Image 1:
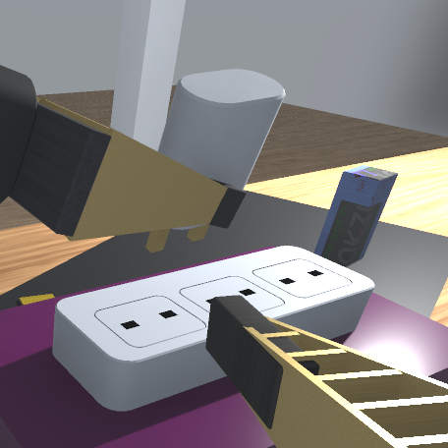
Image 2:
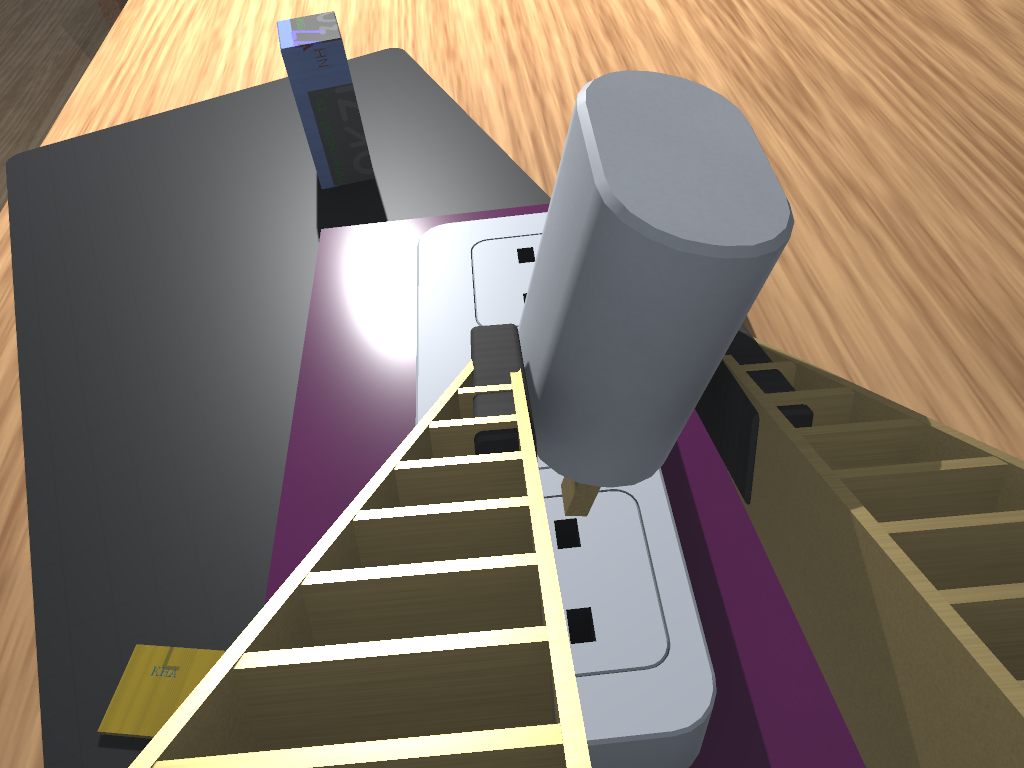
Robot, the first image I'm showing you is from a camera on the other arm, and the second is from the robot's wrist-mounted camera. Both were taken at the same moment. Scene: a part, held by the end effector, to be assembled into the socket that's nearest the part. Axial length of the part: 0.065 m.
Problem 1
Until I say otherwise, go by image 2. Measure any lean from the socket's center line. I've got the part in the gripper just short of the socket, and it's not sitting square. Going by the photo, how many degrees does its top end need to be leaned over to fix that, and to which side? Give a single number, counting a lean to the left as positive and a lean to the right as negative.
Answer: 14°
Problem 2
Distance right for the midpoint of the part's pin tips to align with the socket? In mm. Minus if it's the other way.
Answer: 1
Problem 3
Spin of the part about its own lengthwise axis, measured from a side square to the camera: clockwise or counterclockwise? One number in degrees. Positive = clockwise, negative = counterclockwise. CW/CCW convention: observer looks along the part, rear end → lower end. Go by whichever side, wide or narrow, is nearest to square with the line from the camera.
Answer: -24
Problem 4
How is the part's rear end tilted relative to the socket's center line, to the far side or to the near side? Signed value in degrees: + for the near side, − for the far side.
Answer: 2
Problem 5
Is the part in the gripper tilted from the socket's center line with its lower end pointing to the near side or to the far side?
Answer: Far side
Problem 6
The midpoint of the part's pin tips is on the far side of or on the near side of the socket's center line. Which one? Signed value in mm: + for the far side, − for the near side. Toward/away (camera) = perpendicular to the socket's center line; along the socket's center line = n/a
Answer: 6
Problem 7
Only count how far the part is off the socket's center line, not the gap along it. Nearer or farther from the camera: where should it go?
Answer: nearer
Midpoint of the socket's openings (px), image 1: [149, 319]
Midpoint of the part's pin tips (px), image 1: [174, 243]
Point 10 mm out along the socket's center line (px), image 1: [152, 300]
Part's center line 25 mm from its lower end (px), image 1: [193, 191]
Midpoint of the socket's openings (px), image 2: [573, 577]
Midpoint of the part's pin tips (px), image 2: [565, 451]
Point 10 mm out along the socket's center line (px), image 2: [572, 553]
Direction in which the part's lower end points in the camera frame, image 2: [-0.17, 0.64, 0.75]
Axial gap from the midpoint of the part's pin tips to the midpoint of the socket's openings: 36 mm
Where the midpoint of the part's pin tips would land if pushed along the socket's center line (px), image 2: [570, 551]
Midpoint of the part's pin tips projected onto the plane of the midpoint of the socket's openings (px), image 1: [160, 316]
